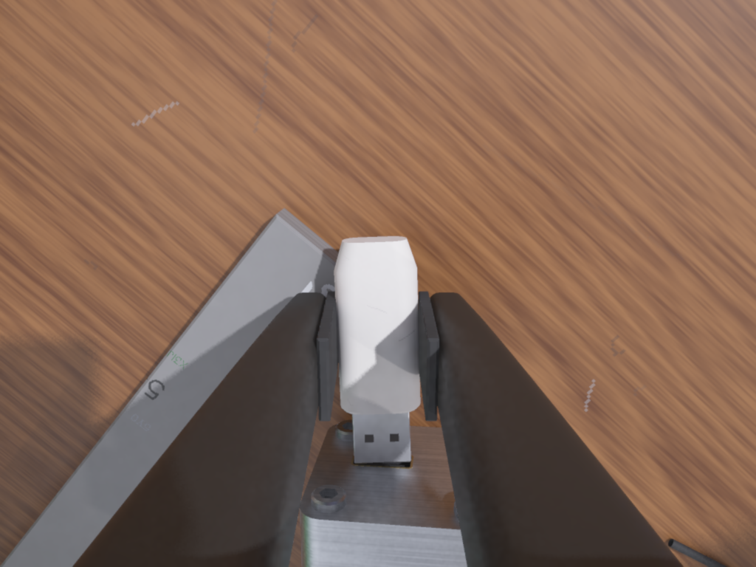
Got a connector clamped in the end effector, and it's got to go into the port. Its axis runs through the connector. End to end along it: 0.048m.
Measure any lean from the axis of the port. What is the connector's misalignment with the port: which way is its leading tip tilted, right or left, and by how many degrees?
Right, 2 degrees
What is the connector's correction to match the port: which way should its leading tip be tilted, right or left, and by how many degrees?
Left, 2 degrees
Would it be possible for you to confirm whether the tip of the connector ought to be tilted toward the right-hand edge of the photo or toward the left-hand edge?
It ought to be tilted toward the left-hand edge.
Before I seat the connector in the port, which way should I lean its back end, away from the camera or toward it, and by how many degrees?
Toward the camera, by 5 degrees.
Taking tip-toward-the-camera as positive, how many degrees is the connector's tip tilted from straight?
5 degrees
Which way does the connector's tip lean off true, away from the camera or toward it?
Toward
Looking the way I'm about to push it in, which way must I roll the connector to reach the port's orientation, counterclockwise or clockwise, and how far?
Clockwise, 7°.
